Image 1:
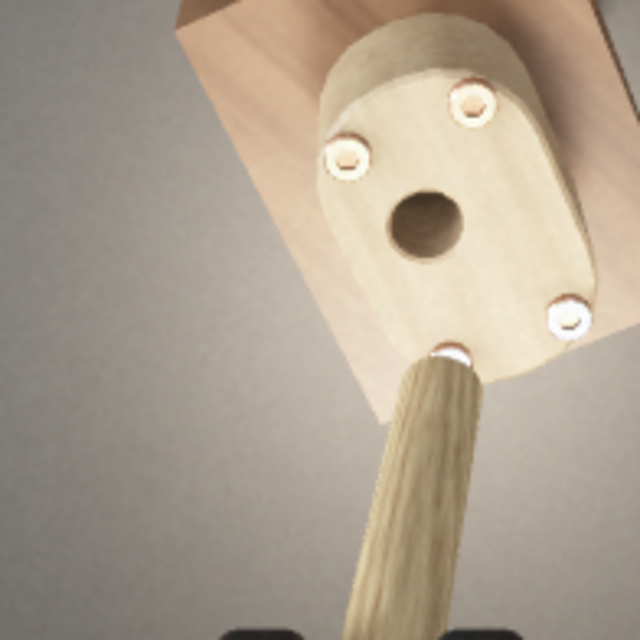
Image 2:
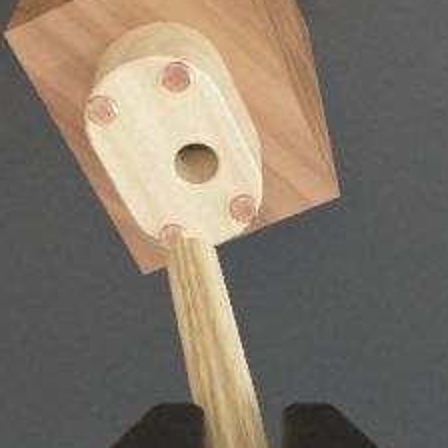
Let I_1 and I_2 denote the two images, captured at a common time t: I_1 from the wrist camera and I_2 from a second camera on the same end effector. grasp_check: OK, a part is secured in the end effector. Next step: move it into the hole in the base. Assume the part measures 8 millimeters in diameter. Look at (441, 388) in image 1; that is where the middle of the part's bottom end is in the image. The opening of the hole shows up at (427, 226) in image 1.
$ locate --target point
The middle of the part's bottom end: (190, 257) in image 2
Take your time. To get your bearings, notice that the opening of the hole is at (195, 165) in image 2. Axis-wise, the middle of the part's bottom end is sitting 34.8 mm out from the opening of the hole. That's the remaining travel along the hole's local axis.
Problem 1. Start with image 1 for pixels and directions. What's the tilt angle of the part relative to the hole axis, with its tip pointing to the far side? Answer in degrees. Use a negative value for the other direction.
1
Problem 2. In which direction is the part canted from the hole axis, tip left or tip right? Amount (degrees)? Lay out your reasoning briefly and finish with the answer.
Tip at (441, 388)
30 mm back along its center line: (407, 569)
If it were straight, that would be at (459, 572)
The difference has a component of 51.9 px left
At about 12.24 px/mm, that's 51.9 / 12.24 = 4.2 mm
Its tail end leans asin(4.2 / 30) = 8° that way, so its tip points right
Final answer: 8 degrees right
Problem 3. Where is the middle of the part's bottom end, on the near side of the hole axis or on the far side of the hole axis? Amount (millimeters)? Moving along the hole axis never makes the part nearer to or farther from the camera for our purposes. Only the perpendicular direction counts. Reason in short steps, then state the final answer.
Image 1: tip at (441, 388), hole at (427, 226)
Image 2: tip at (190, 257), hole at (195, 165)
Let g be the gap along the axis, d the offset away from image 1's camera, and s the offset to the right in image 1
s ≈ -0.1 mm
In image 1 it looks 15.4 mm out along the axis: 0.43 g + 0.9 d = 15.4
In image 2 it looks 14.4 mm out along the axis: 0.43 g - 0.89 d + 0.15 s = 14.4
Solving: g = 34.7 mm, d = 0.6 mm
Final answer: 0.6 mm to the far side
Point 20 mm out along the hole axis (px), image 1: (435, 309)
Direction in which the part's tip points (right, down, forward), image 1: [0.14, -0.51, 0.85]
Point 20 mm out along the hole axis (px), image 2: (193, 216)
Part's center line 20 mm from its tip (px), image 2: (207, 328)
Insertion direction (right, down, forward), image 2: [0.00, -0.52, 0.85]
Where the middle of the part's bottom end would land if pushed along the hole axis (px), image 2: (195, 161)
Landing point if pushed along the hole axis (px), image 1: (427, 231)
